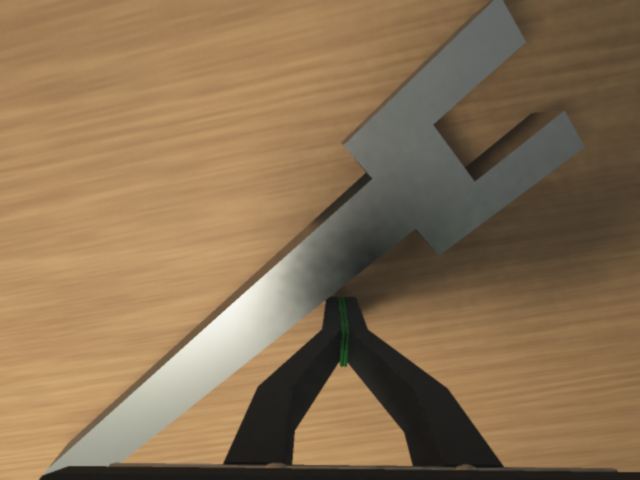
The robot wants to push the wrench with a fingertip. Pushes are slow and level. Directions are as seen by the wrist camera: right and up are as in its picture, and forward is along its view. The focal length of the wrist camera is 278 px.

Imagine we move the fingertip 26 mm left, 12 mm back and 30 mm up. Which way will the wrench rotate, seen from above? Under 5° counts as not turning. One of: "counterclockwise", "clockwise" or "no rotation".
counterclockwise
